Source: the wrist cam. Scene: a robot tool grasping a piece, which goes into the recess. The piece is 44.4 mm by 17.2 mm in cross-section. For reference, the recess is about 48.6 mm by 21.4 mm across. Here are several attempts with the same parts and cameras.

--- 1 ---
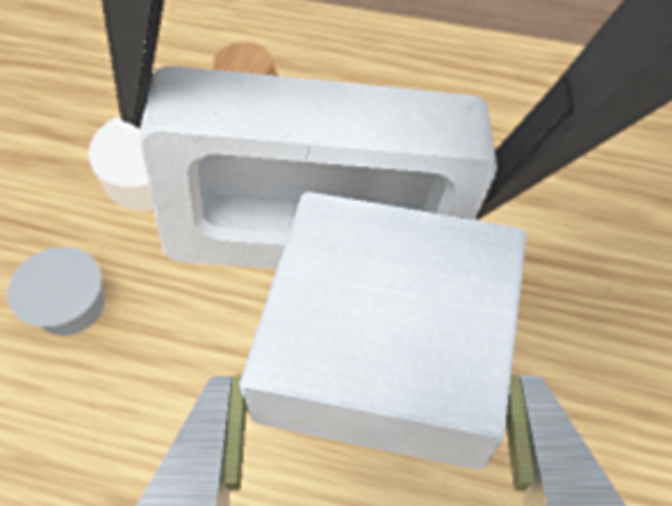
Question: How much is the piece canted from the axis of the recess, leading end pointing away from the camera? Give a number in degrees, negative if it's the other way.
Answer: 1
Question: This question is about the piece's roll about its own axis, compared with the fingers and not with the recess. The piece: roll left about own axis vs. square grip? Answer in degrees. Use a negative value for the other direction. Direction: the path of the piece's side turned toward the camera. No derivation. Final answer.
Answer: 0
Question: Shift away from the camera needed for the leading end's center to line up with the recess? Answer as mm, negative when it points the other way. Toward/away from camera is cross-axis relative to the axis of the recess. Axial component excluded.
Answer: -3.6
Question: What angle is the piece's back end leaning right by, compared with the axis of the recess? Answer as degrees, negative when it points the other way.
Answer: -12
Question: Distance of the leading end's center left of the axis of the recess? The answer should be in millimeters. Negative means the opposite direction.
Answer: -17.8
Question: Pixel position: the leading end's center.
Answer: (408, 236)
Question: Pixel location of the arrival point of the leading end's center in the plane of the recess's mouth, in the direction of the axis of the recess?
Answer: (407, 217)
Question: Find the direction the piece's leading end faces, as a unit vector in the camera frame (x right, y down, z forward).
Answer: [0.22, -0.87, 0.44]

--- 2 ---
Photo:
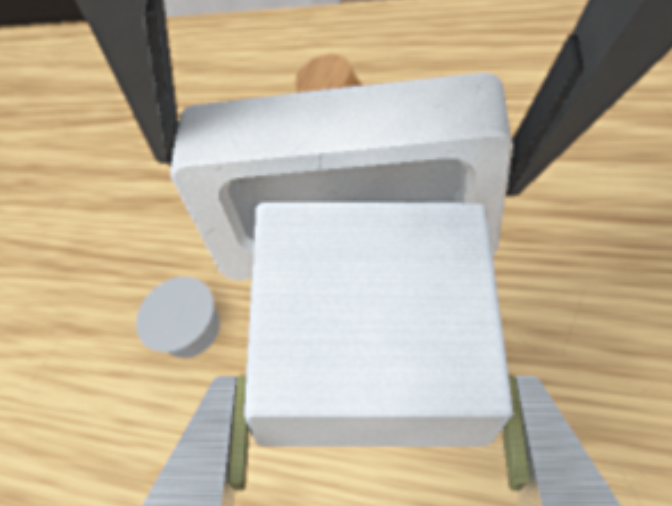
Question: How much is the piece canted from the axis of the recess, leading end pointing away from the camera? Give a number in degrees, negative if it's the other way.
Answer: -2
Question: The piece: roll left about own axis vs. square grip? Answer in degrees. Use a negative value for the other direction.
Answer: -1
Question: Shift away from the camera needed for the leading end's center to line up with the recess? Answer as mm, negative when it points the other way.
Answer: 2.3
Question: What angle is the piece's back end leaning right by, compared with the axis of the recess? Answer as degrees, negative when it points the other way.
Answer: 1
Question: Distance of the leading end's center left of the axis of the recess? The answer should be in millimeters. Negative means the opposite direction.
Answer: -4.3
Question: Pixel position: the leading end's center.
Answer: (369, 228)
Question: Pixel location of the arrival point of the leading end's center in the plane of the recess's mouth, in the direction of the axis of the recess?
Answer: (369, 203)
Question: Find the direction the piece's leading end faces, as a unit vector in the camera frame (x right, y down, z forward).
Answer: [-0.01, -0.91, 0.42]

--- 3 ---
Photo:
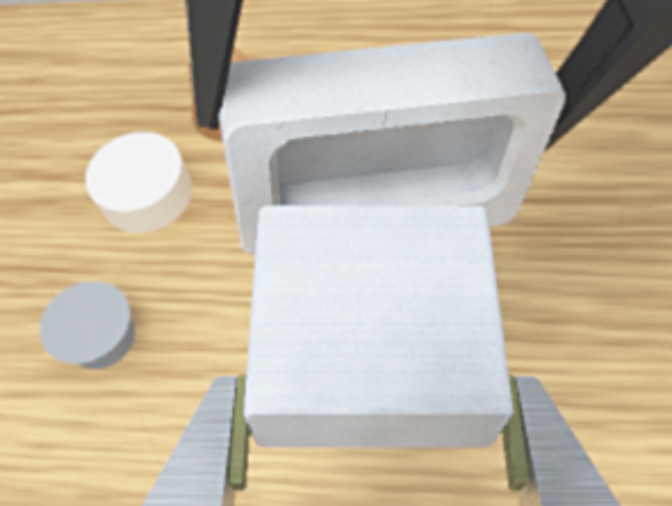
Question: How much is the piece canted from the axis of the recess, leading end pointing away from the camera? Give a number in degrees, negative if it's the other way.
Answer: 3
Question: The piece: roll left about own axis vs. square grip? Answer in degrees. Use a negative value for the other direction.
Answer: 0
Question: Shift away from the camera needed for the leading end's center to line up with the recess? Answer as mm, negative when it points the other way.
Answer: -1.6
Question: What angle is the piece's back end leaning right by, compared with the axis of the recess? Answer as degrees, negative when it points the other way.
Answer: -10
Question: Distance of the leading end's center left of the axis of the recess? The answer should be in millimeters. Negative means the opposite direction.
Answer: 8.1
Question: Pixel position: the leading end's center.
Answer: (371, 232)
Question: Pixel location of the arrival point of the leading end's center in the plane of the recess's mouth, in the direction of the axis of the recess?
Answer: (360, 190)
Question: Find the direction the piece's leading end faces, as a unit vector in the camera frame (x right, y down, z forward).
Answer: [0.00, -0.90, 0.44]

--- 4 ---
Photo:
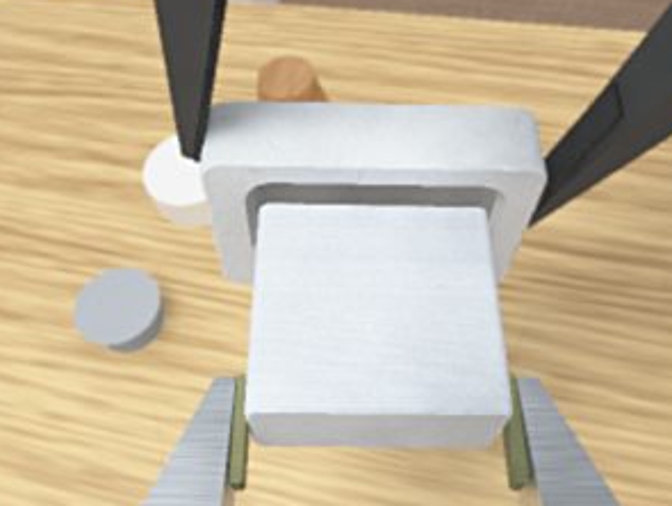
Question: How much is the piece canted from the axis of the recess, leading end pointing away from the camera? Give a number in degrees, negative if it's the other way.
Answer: 0
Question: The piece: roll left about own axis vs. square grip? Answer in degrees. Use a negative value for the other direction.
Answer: -1
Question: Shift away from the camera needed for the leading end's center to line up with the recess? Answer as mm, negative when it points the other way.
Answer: 2.0
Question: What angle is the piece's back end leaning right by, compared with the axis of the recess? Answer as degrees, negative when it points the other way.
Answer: 0
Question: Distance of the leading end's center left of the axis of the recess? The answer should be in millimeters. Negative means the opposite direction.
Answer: 0.5
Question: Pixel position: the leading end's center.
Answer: (371, 232)
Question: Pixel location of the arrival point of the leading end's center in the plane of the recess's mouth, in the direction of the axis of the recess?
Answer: (370, 220)
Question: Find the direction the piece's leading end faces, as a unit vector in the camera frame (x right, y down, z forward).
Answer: [0.00, -0.90, 0.44]

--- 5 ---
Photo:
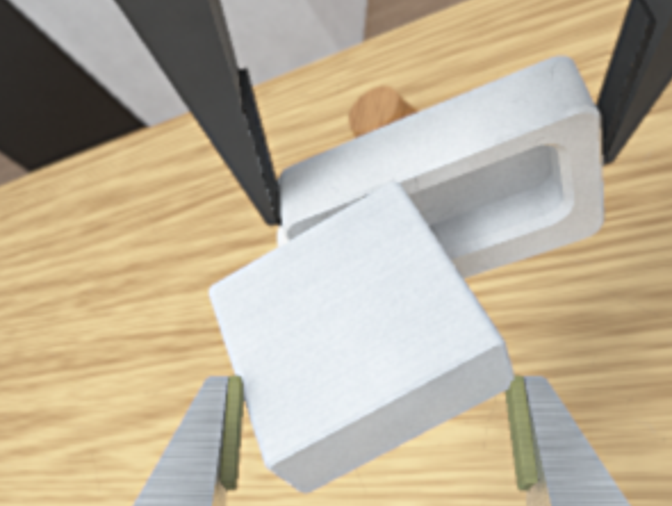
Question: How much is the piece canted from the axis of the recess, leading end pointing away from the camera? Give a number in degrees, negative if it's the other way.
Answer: 4
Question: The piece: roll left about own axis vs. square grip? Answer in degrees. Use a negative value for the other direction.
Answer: 22
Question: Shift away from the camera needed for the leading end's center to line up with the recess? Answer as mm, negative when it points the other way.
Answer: 6.5
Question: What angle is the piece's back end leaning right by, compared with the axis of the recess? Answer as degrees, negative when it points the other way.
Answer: 14
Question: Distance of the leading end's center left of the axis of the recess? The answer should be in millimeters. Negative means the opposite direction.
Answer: 29.9
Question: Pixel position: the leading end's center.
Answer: (315, 258)
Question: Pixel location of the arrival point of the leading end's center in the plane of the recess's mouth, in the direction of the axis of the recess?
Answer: (312, 233)
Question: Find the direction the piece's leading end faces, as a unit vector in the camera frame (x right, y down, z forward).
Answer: [-0.34, -0.76, 0.56]
